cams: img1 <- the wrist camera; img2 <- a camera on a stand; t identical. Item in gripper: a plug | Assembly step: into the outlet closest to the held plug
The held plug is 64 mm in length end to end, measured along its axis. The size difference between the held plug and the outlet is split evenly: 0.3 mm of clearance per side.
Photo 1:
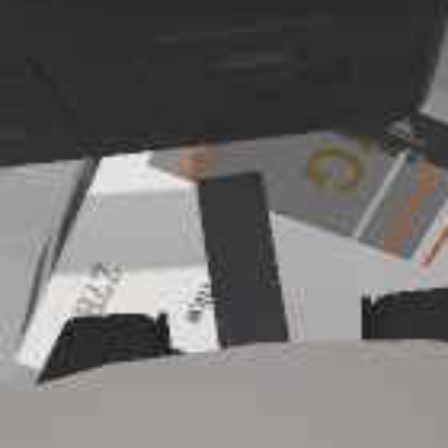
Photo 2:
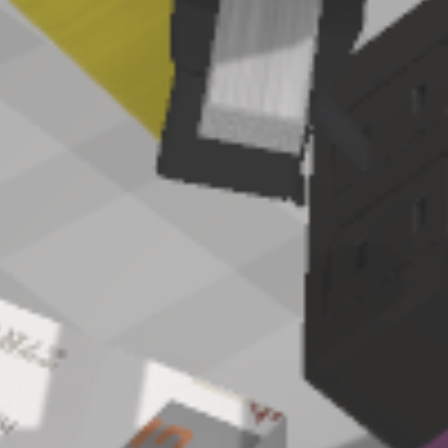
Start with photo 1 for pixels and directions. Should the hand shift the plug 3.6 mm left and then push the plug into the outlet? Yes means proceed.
No. That move goes the wrong way. Tilt the plug's rear end 3 deg left and 5 deg away from the camera, pivoting on its tip. Shift the plug 3.6 mm right. Then push it straight in.
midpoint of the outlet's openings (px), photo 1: [255, 82]
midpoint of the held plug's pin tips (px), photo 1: [232, 199]
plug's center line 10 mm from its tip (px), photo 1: [246, 294]
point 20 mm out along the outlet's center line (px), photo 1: [276, 270]
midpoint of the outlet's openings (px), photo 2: [388, 234]
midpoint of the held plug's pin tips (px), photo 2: [335, 175]
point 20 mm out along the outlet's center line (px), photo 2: [301, 160]
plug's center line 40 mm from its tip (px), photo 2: [172, 19]
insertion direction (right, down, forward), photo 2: [0.65, 0.62, 0.44]
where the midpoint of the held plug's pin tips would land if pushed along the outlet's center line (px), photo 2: [388, 220]
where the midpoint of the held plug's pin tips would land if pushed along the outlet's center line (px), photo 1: [221, 87]
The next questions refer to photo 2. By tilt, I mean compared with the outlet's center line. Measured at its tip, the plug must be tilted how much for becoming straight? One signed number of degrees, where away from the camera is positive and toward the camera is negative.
-5°
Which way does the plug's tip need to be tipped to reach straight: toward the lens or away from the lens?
Toward the lens, by 5°.
